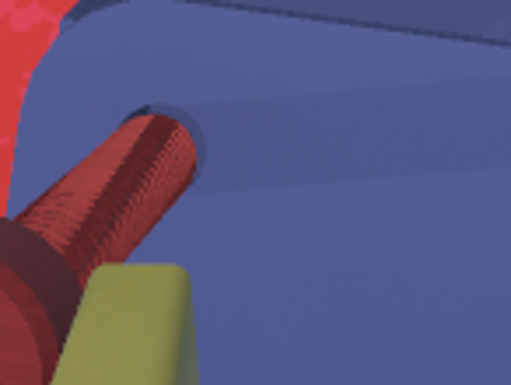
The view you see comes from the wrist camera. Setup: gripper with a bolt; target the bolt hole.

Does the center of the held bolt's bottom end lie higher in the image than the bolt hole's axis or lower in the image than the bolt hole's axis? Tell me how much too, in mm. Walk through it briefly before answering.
Leading end at [153, 158], bolt hole at [159, 150]
Gap along the axis ≈ 2.2 mm
Pushed straight in, it lands at [159, 149]
Its miss has a component of 1.2 px toward the top of the picture
Scale that way ≈ 11.28 px/mm
Offset = 1.2 / 11.28 = 0.1 mm
Answer: higher, 0.1 mm
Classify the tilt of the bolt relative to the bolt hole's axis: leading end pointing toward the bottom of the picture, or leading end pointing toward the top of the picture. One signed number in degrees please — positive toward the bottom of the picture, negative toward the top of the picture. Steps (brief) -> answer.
Leading end at [153, 158]
30 mm back along its center line: [44, 266]
If it were straight, that would be at [44, 329]
The difference has a component of 61.1 px toward the top of the picture
At about 14.63 px/mm, that's 61.1 / 14.63 = 4.2 mm
Its tail end leans asin(4.2 / 30) = 8° that way, so its leading end points toward the bottom of the picture
Answer: 8
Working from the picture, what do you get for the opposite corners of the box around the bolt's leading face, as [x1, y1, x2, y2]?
[109, 113, 197, 204]
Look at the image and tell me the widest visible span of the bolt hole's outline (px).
94 px
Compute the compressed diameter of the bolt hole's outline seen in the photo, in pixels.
93 px
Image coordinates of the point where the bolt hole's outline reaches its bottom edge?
[159, 197]
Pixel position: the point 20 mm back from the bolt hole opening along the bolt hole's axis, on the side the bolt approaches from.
[95, 251]
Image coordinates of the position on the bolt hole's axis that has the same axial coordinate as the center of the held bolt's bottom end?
[153, 160]
